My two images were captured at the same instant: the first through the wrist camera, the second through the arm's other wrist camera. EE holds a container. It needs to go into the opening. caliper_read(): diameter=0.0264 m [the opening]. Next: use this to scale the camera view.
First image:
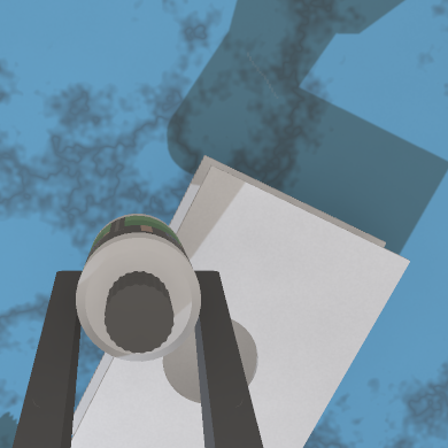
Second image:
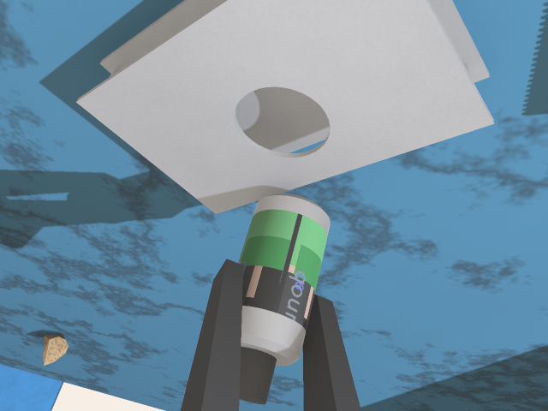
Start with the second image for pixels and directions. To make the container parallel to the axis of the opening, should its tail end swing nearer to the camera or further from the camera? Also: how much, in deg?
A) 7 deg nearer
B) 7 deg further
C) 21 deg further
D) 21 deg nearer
A

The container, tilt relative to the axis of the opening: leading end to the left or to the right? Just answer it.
right

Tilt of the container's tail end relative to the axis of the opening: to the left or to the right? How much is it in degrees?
3 deg left

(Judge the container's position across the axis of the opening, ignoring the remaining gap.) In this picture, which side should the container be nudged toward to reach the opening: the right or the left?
It should be nudged toward the left.

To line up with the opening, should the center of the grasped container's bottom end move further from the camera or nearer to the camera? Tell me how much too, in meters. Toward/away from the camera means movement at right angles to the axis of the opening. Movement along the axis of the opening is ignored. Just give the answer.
0.0349 m nearer

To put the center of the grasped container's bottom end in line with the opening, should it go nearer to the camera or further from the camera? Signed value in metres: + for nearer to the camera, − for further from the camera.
0.0349

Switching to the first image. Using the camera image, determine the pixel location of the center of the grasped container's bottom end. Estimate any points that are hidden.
(136, 259)

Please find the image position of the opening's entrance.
(210, 360)

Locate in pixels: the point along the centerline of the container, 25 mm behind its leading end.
(137, 278)

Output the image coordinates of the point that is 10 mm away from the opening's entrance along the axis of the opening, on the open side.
(214, 377)

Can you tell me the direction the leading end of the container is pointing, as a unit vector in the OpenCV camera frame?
[-0.01, -0.05, 1.00]

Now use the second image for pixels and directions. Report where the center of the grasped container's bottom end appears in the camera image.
(294, 210)

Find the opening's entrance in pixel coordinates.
(281, 125)

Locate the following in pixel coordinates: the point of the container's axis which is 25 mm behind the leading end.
(275, 280)

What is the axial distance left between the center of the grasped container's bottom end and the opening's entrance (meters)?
0.0025

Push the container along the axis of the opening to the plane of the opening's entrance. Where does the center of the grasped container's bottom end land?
(295, 204)

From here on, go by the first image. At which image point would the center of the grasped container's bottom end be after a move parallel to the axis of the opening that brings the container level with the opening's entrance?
(136, 256)
